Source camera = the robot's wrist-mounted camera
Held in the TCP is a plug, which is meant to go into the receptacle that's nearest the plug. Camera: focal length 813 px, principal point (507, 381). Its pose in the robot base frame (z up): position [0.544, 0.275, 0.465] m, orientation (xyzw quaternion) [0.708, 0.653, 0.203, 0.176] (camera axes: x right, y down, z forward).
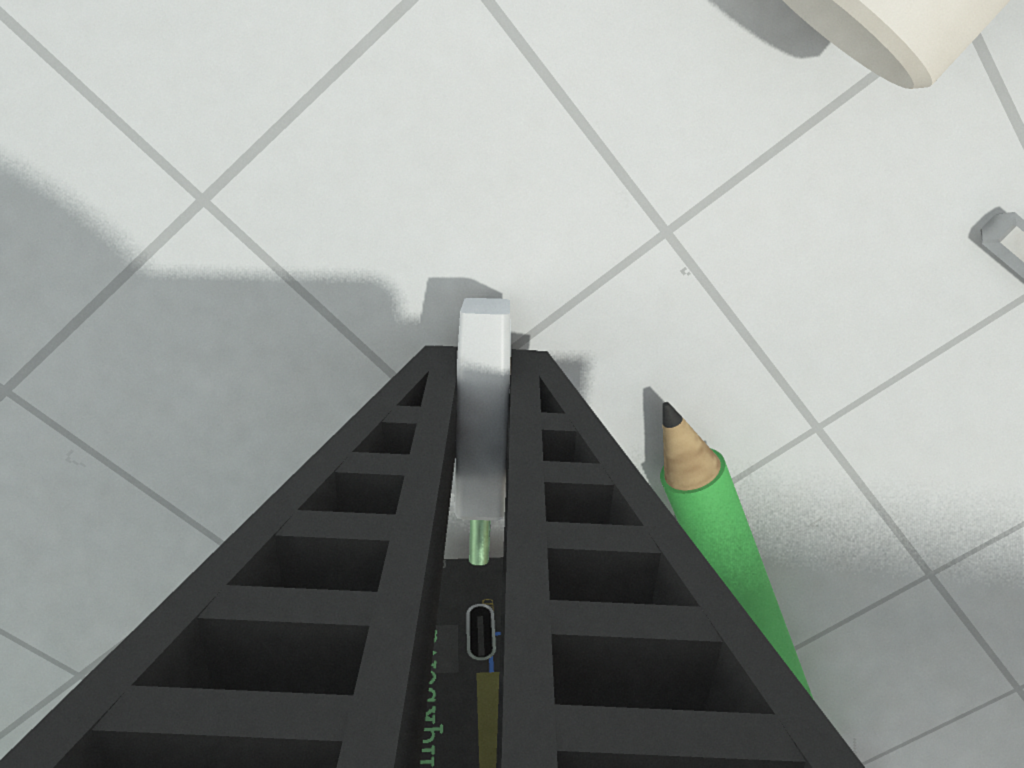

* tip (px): (479, 551)
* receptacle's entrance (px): (480, 631)
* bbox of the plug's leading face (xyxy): [469, 537, 489, 566]
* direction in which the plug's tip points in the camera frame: [-0.03, 0.96, 0.27]
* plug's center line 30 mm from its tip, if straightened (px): (476, 351)
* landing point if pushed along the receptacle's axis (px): (480, 600)
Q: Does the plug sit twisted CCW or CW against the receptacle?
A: It sits twisted 4° CW.
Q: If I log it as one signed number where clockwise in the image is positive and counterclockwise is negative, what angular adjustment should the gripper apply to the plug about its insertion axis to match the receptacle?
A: -4°
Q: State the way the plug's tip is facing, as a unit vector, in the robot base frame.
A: [0.96, -0.11, 0.26]
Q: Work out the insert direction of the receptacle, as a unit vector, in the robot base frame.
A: [1.00, -0.07, 0.00]
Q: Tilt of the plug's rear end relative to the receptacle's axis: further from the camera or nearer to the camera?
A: further
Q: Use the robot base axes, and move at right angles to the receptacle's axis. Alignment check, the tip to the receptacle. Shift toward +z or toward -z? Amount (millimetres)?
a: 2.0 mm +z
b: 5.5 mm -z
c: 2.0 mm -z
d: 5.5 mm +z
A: d
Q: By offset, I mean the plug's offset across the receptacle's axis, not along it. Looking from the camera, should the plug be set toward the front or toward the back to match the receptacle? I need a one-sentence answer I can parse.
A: It should be set toward the front.
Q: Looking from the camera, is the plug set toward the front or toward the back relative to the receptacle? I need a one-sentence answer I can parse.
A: It is set toward the back.
